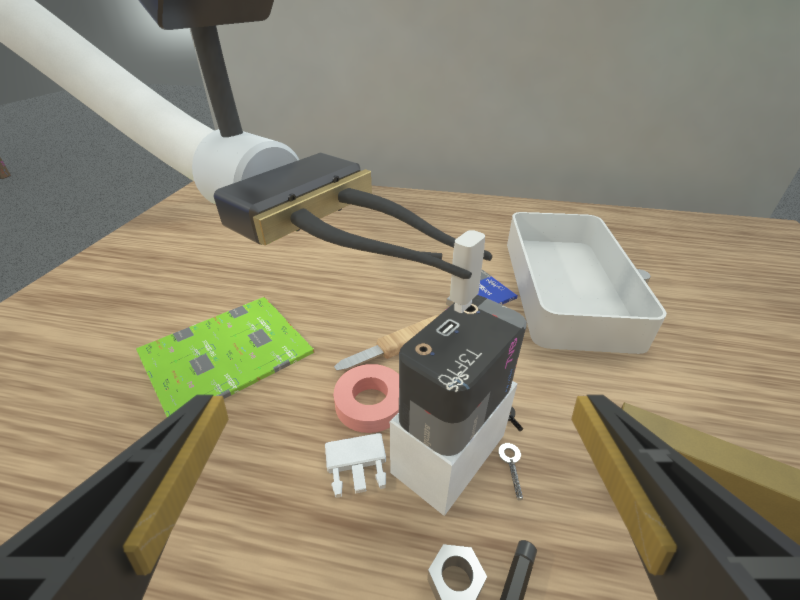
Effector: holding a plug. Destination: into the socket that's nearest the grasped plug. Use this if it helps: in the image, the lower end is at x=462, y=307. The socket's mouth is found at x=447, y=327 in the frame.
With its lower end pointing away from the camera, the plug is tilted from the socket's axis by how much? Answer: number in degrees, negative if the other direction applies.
1

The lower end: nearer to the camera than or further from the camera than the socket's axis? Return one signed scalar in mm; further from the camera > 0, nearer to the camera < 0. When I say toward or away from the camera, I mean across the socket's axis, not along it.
3

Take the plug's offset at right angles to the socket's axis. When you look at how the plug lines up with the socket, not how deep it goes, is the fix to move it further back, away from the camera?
No

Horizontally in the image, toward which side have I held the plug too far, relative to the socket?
The right.

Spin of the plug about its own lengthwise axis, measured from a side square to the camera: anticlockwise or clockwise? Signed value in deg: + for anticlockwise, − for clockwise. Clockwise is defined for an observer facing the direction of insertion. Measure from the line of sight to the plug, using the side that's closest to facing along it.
-29

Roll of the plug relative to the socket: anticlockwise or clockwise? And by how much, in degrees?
1° anticlockwise

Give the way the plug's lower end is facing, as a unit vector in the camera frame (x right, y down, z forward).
[0.01, 0.79, 0.61]

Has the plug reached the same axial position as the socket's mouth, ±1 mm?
No

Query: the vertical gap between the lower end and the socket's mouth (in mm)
12

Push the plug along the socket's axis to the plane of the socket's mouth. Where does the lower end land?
x=460, y=325
